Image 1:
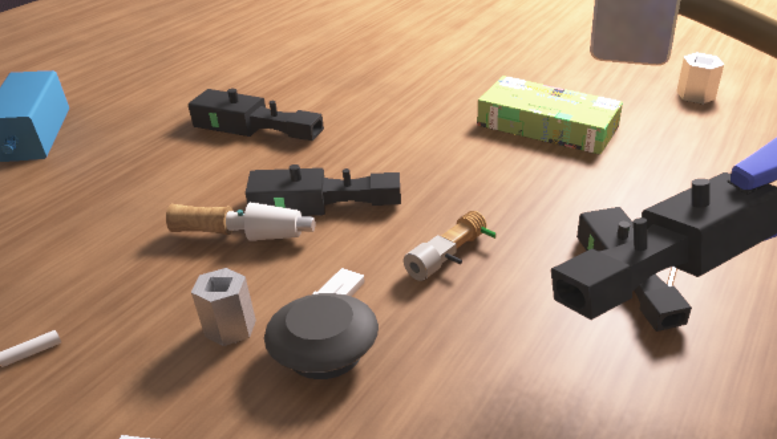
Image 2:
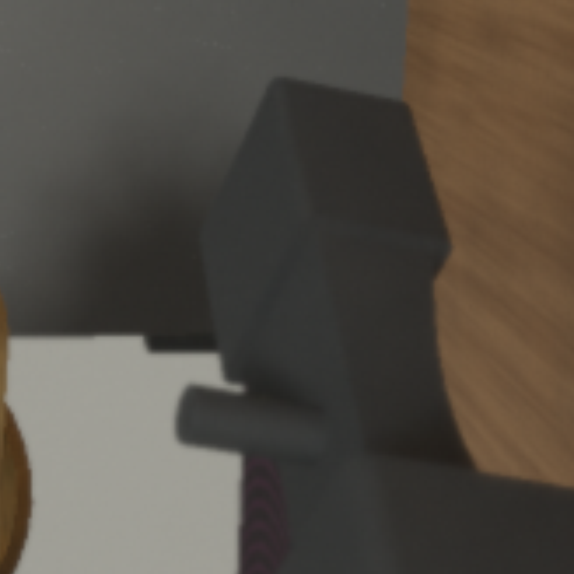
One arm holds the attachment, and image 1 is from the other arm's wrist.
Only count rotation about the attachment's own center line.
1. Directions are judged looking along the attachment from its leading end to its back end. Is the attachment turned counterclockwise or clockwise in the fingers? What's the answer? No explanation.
counterclockwise
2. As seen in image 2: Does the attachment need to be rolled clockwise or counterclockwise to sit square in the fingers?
counterclockwise
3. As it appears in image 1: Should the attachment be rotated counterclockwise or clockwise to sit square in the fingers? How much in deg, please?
clockwise, 16.0 deg
